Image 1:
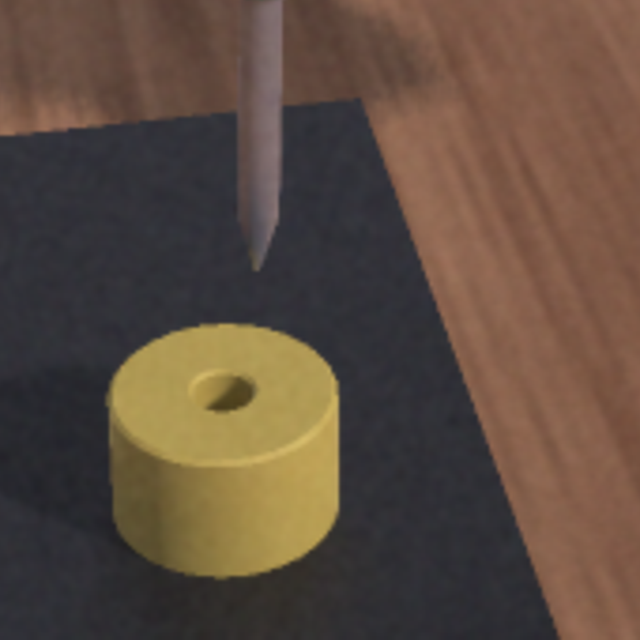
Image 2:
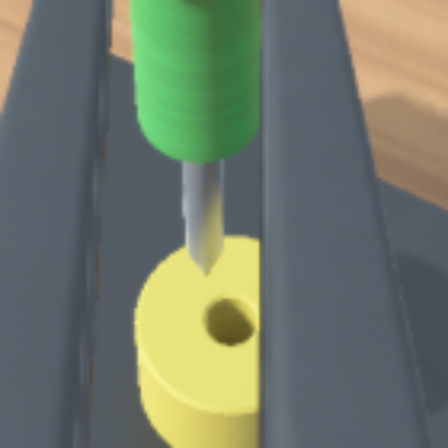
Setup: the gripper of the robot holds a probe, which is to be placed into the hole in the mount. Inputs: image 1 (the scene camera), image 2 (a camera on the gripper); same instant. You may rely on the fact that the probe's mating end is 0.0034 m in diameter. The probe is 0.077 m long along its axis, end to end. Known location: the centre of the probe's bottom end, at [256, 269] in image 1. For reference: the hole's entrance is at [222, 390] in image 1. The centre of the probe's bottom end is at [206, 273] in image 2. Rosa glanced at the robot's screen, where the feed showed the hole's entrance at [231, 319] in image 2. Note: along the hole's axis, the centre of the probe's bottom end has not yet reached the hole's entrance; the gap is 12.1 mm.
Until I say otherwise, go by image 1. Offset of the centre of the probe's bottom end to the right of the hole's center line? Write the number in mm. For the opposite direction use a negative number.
3

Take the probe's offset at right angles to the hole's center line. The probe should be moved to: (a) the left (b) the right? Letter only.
a

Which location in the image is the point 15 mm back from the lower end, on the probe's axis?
[259, 106]

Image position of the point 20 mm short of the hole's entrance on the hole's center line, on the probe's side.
[216, 183]

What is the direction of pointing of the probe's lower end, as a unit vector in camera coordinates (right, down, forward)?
[-0.02, 0.92, 0.39]

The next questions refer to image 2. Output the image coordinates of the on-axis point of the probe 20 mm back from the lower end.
[201, 159]

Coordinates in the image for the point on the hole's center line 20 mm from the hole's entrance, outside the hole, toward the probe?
[229, 207]

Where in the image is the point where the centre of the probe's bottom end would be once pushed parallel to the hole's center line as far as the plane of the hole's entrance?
[208, 339]

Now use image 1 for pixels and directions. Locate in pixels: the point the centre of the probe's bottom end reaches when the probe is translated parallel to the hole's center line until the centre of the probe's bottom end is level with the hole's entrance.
[259, 393]
